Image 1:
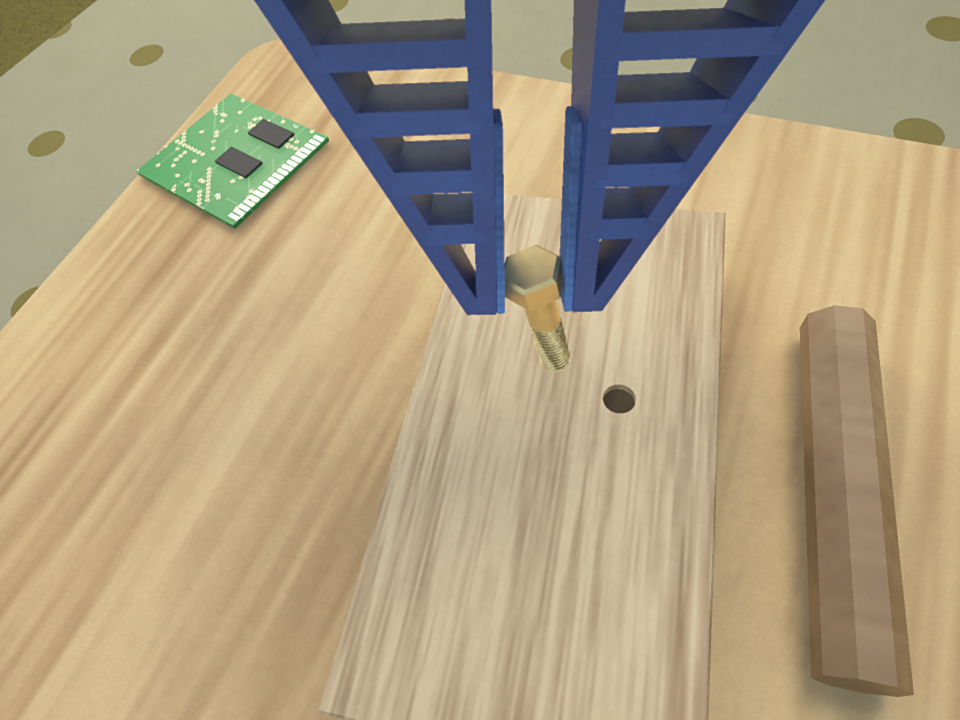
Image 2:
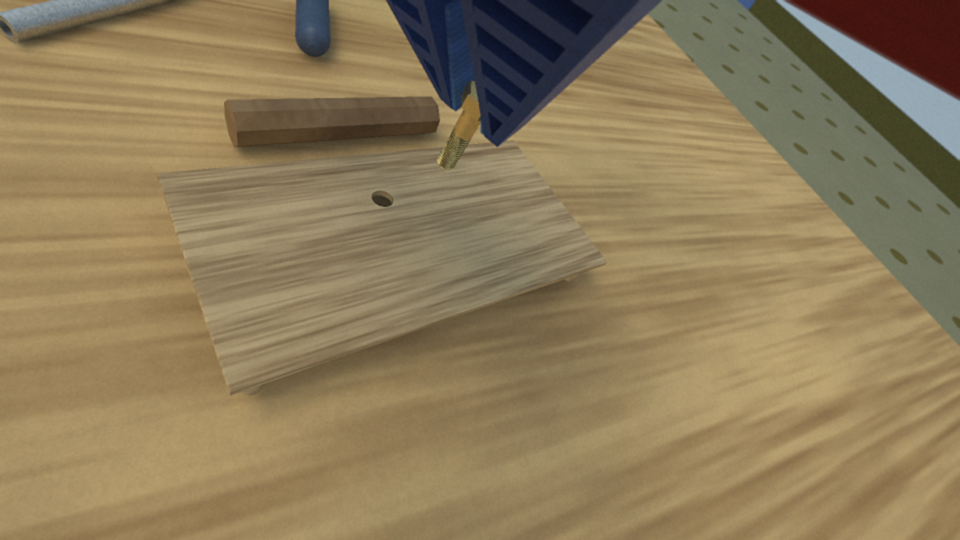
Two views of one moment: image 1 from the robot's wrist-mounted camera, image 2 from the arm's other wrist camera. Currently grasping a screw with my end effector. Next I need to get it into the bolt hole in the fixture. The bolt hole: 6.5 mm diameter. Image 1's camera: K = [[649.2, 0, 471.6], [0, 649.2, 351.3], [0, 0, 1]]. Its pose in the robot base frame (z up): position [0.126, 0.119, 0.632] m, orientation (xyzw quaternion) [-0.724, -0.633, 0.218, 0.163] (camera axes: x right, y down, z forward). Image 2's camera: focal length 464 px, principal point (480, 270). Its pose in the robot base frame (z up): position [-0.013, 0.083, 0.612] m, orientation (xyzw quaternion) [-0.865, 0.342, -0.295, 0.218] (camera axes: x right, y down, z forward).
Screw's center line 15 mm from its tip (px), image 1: (540, 305)
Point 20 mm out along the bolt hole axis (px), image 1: (629, 346)
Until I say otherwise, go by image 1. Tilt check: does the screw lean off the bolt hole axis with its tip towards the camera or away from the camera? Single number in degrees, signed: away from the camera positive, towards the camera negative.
-1
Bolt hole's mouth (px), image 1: (619, 398)
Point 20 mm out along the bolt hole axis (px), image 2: (398, 145)
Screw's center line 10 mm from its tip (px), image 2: (460, 136)
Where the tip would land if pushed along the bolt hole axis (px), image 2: (420, 224)
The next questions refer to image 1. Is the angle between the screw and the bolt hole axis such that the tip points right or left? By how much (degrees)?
9° right
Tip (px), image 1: (555, 359)
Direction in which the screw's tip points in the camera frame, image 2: [-0.42, 0.45, 0.79]
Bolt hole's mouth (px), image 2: (382, 198)
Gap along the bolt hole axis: 23.9 mm
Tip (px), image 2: (445, 162)
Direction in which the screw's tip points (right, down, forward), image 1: [0.25, 0.54, 0.80]
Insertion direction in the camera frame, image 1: [0.11, 0.51, 0.85]
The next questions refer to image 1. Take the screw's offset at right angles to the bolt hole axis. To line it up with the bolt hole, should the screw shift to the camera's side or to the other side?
the other side
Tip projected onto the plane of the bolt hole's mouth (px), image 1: (555, 420)
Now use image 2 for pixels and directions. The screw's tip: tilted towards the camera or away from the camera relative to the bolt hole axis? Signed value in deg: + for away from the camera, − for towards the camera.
7
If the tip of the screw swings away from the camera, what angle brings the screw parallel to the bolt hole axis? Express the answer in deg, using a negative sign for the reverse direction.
-7
